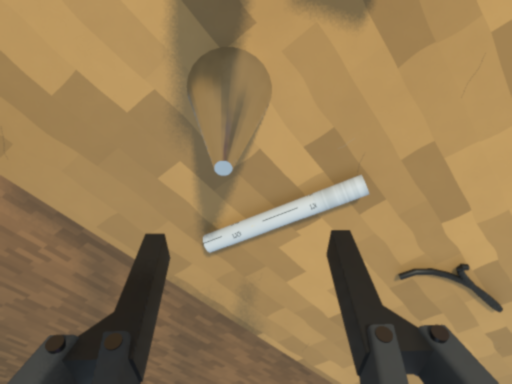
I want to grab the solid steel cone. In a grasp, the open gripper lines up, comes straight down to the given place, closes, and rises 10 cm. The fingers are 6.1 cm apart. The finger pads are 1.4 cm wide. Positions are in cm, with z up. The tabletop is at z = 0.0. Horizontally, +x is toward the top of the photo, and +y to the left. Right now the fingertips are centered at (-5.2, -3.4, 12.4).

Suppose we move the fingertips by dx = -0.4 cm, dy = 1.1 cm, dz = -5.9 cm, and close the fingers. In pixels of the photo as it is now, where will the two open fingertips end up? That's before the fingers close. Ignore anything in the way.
(168, 167) and (285, 165)

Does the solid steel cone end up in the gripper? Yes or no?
No

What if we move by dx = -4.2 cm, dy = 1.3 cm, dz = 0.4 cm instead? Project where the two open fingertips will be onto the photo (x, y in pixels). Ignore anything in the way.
(152, 319) and (289, 315)

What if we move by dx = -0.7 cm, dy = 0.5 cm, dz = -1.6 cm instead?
(164, 230) and (306, 227)

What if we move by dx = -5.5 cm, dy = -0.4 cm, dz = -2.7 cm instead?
(200, 279) and (312, 276)

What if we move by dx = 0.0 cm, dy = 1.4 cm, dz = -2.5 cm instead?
(145, 203) and (285, 201)
